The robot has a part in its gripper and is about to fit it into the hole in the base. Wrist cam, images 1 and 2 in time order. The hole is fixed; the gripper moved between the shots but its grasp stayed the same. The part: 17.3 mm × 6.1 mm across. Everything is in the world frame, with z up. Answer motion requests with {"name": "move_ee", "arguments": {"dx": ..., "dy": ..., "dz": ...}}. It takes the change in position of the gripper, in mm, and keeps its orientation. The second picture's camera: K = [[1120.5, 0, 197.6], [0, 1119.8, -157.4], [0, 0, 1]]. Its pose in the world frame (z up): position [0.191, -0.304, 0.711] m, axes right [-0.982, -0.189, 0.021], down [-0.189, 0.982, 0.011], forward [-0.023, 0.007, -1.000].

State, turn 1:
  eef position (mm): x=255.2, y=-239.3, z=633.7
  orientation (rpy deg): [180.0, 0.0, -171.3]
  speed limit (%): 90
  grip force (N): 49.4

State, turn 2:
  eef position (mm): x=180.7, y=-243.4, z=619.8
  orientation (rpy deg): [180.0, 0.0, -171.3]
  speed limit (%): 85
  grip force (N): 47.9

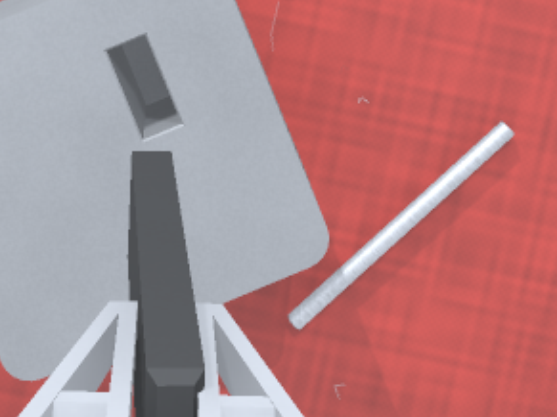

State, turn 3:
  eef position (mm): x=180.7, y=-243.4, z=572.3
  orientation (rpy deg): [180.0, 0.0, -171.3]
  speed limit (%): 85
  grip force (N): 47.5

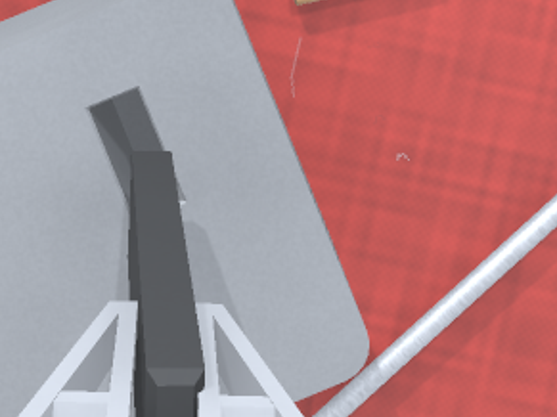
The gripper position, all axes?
x=180.7, y=-243.4, z=572.3

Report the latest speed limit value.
85%

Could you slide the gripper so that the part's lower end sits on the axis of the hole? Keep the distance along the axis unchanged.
{"name": "move_ee", "arguments": {"dx": 3.2, "dy": -5.0, "dz": 0.0}}

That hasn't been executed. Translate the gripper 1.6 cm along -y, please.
{"name": "move_ee", "arguments": {"dx": 0.0, "dy": -16.0, "dz": 0.0}}
